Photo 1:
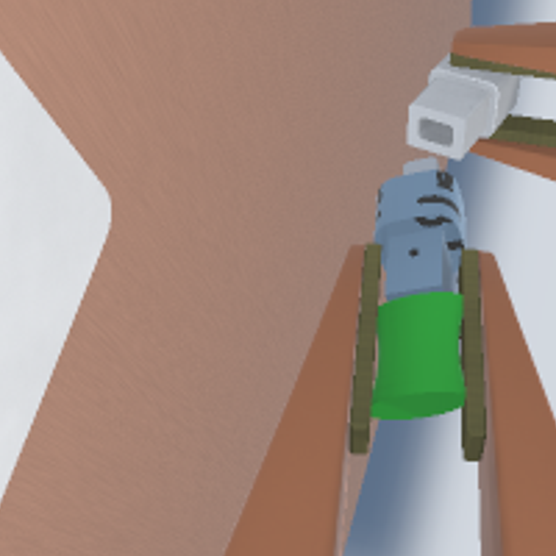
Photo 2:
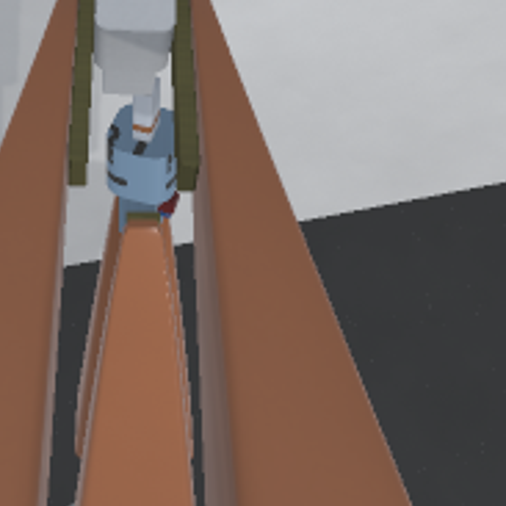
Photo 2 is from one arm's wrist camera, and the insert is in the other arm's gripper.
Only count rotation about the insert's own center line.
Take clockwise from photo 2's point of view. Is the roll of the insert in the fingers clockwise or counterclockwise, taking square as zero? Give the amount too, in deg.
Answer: clockwise, 18°

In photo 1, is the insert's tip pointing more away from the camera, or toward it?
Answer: away

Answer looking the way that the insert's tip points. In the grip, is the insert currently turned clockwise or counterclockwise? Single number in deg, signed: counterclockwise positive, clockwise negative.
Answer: 18

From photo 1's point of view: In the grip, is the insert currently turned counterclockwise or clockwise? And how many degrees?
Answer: counterclockwise, 18°
